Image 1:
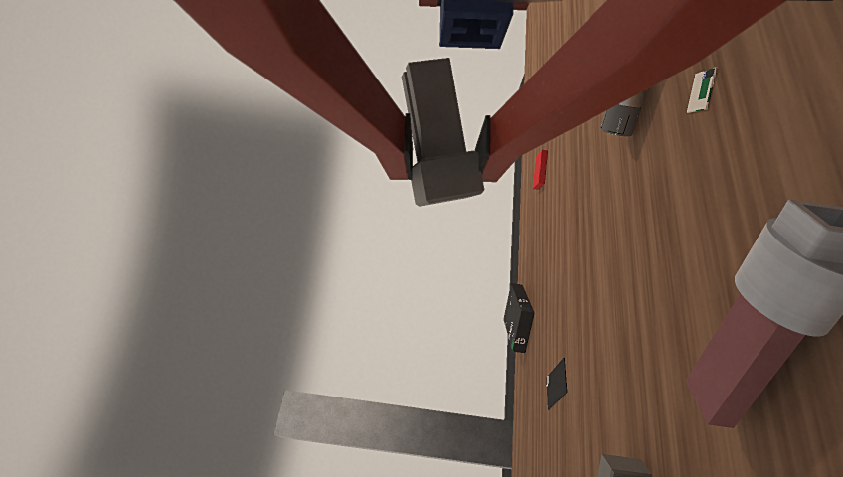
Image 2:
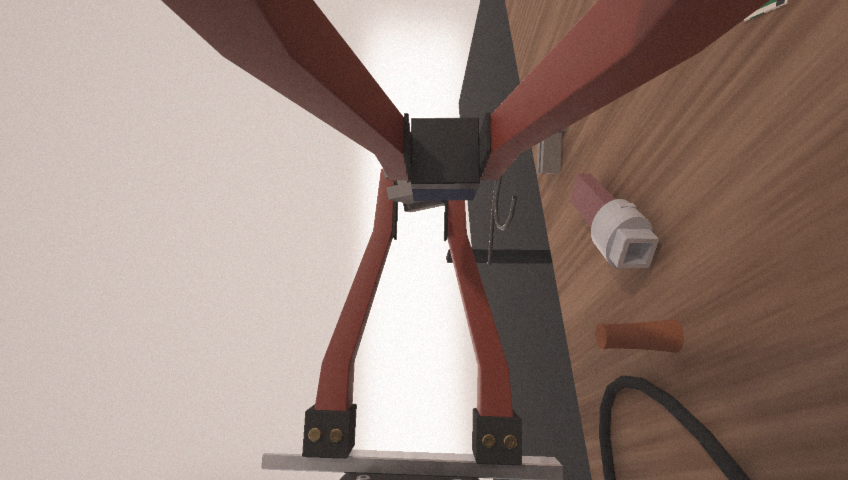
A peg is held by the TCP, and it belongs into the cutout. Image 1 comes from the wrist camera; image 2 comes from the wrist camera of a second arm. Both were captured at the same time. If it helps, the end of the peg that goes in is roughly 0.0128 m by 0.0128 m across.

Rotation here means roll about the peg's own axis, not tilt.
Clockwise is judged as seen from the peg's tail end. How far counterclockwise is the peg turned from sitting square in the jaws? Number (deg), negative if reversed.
-13
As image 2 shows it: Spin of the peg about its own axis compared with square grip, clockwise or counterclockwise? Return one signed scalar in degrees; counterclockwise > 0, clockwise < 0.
13
